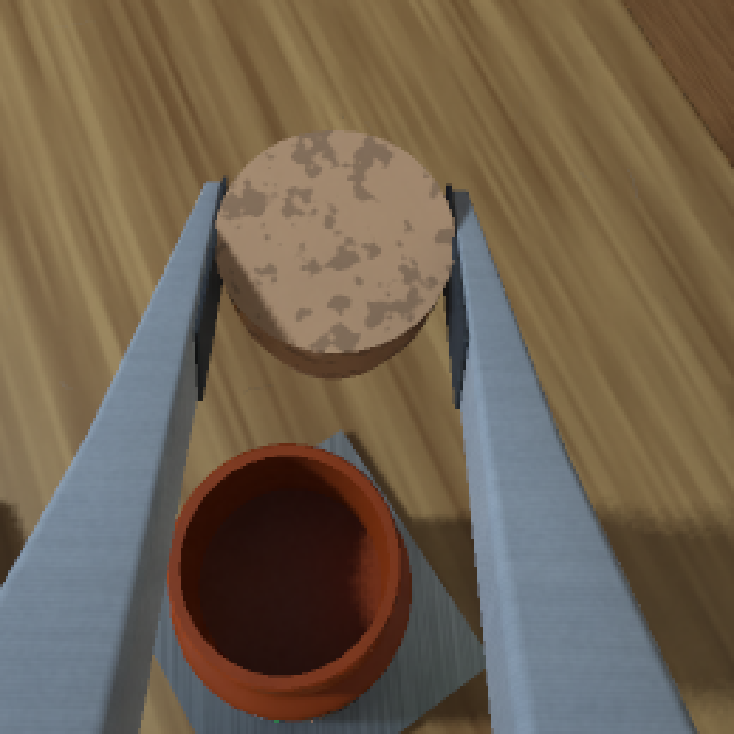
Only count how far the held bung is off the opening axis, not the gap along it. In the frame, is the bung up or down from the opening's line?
It's up from the line in the frame.

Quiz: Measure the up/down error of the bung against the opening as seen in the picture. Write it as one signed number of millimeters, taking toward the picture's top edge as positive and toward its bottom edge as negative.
+37.5 mm

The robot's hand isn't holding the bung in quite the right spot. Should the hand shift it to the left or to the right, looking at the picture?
It should shift it to the left.

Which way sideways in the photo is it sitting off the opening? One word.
right
